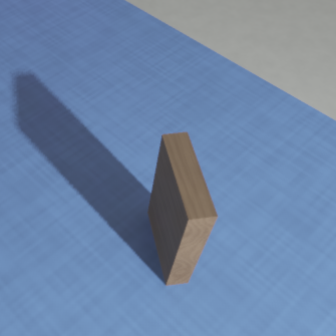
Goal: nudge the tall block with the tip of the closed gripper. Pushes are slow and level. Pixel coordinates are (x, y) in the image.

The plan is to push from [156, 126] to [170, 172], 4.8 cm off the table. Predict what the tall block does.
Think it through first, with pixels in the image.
In the image, it goes mostly down.
The center of mass is at [175, 214]. Projected to the push's height, it's at [179, 202].
The push's line passes through the center of mass.
Pushing down, through the center of mass, slides it with almost no turn.
Answer: It slides along with almost no turn.
